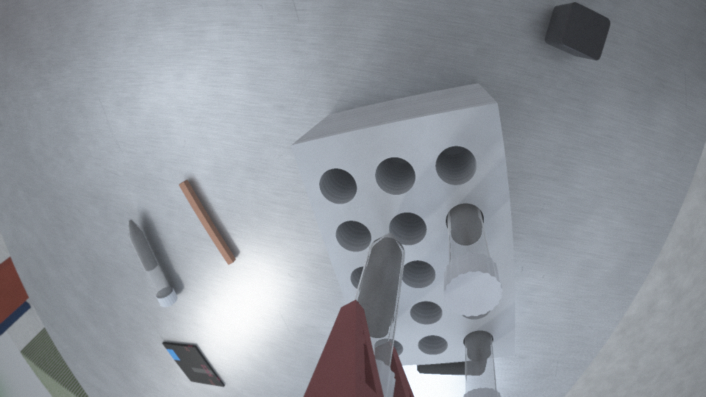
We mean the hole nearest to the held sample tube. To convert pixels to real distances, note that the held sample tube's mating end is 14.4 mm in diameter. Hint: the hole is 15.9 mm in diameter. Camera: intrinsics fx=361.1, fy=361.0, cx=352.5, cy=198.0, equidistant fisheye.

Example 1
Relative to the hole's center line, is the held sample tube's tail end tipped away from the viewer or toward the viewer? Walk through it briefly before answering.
Tip at [389, 236]
50 mm back along its center line: [373, 317]
If it were straight, that would be at [369, 320]
The difference has a component of 3.4 px toward the viewer
At about 2.26 px/mm, that's 3.4 / 2.26 = 1.5 mm
Its tail end leans asin(1.5 / 50) = 2° that way, so its tip points away from the viewer
Answer: toward
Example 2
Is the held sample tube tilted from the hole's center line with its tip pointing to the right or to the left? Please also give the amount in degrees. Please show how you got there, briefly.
Tip at [389, 236]
50 mm back along its center line: [373, 317]
If it were straight, that would be at [369, 320]
The difference has a component of 3.2 px to the right
At about 3.26 px/mm, that's 3.2 / 3.26 = 1.0 mm
Its tail end leans asin(1.0 / 50) = 1° that way, so its tip points to the left
Answer: 1 deg left
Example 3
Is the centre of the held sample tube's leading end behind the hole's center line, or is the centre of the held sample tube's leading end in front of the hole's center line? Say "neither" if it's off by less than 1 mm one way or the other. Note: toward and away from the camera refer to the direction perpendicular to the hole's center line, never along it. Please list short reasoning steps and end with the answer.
Tip at [389, 236], hole at [407, 229]
Gap along the axis ≈ 1.2 mm
Pushed straight in, it lands at [390, 235]
Its miss has a component of 9.0 px away from the viewer
Scale that way ≈ 2.04 px/mm
Offset = 9.0 / 2.04 = 4.4 mm
Answer: behind
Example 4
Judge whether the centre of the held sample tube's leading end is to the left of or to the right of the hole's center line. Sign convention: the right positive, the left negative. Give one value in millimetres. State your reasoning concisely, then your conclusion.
Tip at [389, 236], hole at [407, 229]
Gap along the axis ≈ 1.2 mm
Pushed straight in, it lands at [390, 235]
Its miss has a component of 16.1 px to the left
Scale that way ≈ 2.38 px/mm
Offset = 16.1 / 2.38 = 6.8 mm
Answer: -6.8
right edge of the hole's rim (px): [426, 232]
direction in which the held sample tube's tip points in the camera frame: [0.19, -0.40, 0.90]
